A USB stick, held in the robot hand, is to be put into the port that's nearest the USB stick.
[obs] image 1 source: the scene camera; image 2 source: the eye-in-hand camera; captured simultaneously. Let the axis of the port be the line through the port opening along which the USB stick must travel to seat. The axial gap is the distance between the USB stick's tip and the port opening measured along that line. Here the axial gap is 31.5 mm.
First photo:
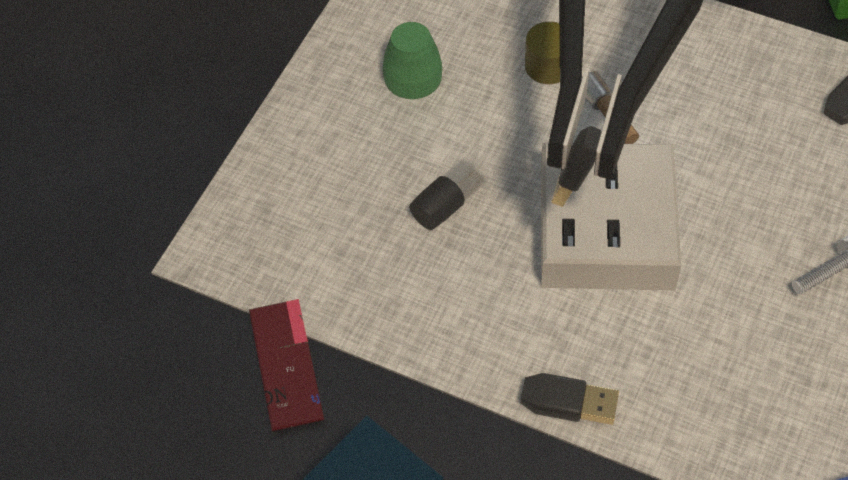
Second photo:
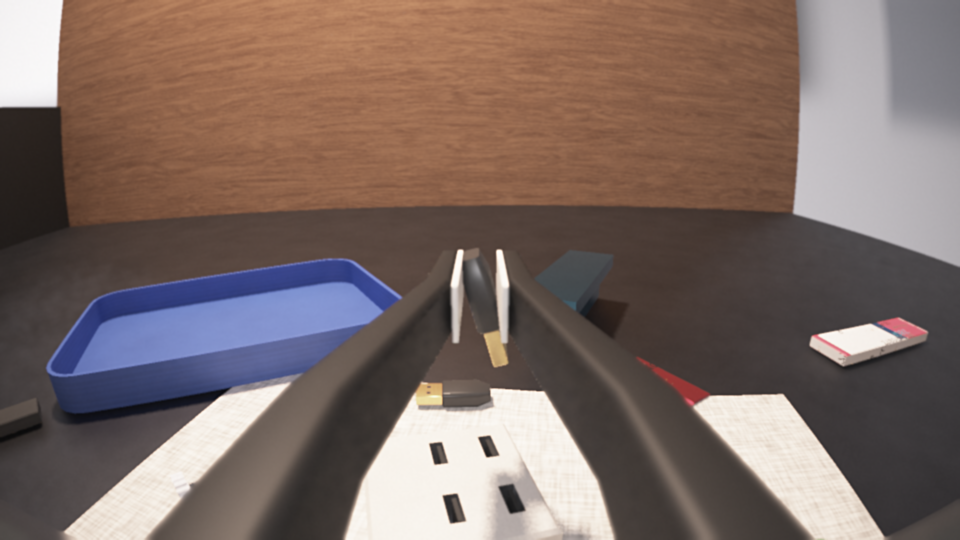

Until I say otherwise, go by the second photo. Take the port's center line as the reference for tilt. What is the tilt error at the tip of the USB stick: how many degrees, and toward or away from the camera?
4° away from the camera
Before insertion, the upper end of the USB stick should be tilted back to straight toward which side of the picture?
Right
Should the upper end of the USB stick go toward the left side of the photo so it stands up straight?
No
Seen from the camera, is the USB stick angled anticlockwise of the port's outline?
No
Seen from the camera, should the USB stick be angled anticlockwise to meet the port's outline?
Yes
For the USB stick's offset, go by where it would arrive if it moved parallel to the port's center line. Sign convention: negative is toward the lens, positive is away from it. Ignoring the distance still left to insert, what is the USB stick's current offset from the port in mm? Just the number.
4.7
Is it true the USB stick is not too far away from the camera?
No
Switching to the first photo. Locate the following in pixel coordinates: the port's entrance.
(568, 232)
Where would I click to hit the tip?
(560, 192)
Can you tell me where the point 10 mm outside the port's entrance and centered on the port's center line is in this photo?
(569, 217)
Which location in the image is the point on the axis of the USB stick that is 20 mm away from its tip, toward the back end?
(579, 161)
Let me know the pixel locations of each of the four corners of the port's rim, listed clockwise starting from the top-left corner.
(561, 218), (574, 218), (575, 246), (562, 246)
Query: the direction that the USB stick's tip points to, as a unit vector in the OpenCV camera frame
[-0.24, 0.51, 0.83]
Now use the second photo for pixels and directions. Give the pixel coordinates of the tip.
(500, 355)
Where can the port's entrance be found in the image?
(488, 446)
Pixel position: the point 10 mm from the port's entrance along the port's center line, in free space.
(488, 421)
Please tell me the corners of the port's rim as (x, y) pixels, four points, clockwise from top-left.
(476, 436), (490, 434), (500, 456), (485, 458)
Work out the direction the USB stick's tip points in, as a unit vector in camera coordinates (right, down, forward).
[0.26, 0.91, 0.31]
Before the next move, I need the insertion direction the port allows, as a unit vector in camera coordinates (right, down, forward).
[0.00, 0.96, 0.27]
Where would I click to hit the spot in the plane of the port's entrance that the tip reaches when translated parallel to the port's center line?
(498, 437)
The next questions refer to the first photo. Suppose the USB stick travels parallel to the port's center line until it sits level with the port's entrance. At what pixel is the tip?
(556, 240)
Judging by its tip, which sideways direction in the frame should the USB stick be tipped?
Right
